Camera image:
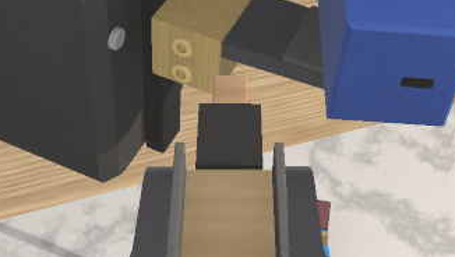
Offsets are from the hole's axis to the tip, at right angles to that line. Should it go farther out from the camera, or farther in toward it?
Farther out from the camera, 7 mm.

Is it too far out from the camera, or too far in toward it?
Too far in toward the camera, 7 mm.

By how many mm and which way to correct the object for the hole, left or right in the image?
33 mm right

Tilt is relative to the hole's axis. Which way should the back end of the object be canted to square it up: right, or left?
It should be canted left.
